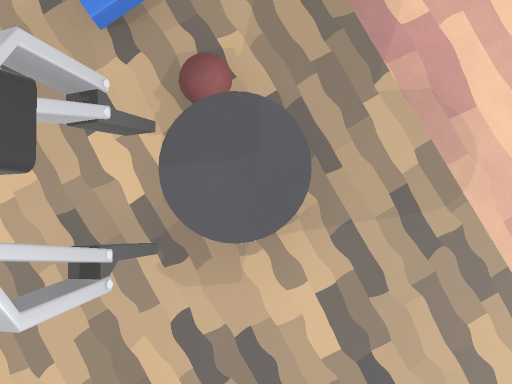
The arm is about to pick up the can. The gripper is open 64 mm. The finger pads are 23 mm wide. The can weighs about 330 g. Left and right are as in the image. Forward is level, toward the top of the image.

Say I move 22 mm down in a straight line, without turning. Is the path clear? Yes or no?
No
